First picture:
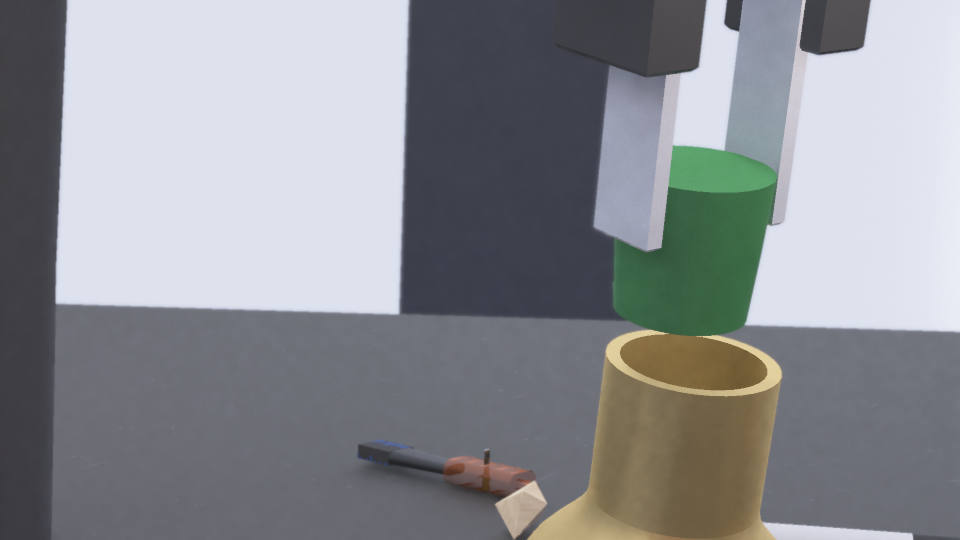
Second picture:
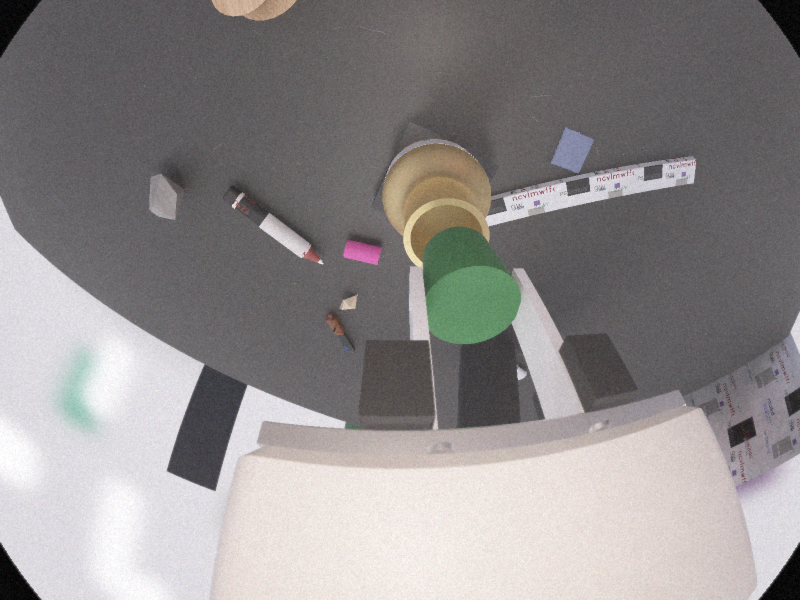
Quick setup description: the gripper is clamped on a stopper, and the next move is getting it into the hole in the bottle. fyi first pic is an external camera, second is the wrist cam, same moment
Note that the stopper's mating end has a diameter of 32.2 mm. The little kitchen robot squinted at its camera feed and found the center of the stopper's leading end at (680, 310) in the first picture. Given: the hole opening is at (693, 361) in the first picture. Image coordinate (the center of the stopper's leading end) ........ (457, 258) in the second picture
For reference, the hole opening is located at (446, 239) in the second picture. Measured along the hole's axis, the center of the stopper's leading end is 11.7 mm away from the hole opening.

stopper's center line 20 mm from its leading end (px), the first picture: (690, 224)
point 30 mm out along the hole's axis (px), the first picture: (711, 233)
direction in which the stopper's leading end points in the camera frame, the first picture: [-0.07, 0.94, 0.35]
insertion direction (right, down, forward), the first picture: [-0.09, 0.94, 0.32]
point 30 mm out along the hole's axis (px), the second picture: (455, 277)
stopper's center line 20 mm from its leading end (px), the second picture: (466, 286)
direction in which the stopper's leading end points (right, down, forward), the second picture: [0.00, -0.63, 0.78]
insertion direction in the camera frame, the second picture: [0.04, -0.63, 0.77]
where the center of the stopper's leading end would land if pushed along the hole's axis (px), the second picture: (454, 245)
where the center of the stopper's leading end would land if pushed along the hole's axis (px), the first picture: (673, 359)
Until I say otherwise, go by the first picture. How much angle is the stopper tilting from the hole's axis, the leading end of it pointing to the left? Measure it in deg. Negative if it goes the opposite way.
-1
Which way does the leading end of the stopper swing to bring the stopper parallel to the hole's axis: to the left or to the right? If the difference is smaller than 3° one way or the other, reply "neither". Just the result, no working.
neither
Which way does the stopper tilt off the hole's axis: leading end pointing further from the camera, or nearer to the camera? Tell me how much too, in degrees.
2° further
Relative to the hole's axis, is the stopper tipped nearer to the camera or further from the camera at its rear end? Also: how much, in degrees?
2° nearer
